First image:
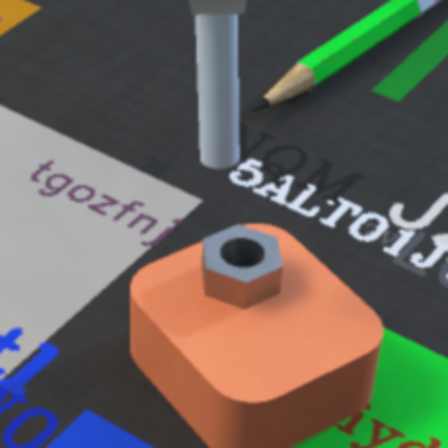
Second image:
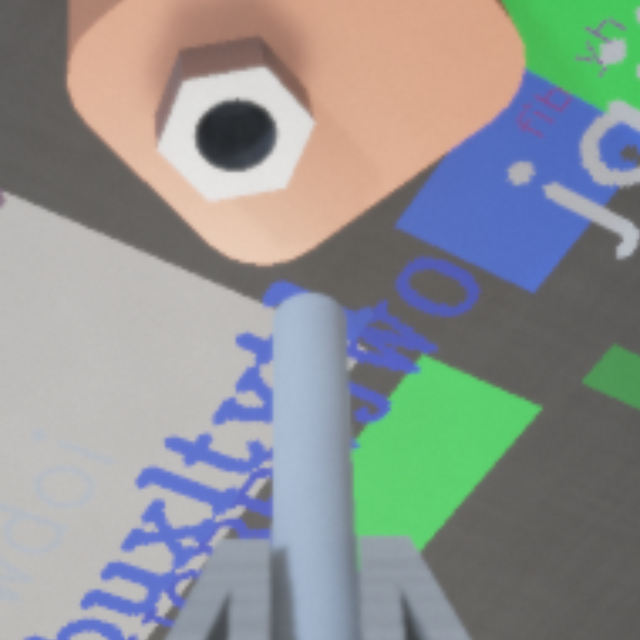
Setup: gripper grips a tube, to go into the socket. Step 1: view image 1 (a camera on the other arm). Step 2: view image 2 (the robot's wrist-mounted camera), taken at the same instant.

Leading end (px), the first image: (219, 158)
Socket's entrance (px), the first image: (242, 252)
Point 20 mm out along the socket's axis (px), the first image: (248, 177)
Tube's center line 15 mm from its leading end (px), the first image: (218, 89)
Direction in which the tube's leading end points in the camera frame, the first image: [0.07, 0.80, 0.60]
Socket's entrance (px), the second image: (236, 135)
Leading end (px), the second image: (309, 321)
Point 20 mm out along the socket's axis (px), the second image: (251, 231)
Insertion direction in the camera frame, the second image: [-0.12, -0.62, 0.78]
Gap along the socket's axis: 28.4 mm
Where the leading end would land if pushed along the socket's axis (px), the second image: (281, 177)
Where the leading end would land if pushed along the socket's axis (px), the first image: (213, 267)

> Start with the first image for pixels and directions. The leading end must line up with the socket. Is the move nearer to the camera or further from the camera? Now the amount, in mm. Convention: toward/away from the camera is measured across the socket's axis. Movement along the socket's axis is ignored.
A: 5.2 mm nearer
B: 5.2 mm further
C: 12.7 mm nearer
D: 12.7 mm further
B

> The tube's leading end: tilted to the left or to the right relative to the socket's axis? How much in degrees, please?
4 deg right

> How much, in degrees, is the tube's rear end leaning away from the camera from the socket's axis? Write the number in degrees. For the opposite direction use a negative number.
6

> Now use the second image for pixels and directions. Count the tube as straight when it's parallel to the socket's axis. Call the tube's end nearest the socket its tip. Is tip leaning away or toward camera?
toward
